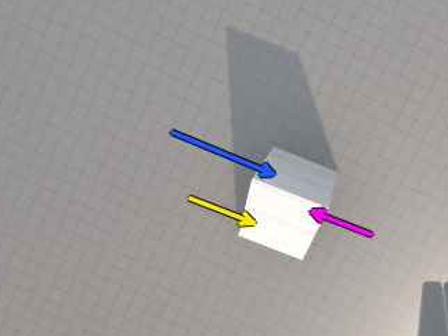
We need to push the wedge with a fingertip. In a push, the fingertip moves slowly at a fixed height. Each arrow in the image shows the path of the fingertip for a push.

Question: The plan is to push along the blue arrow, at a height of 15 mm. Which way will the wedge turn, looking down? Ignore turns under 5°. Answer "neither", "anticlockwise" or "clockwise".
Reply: clockwise
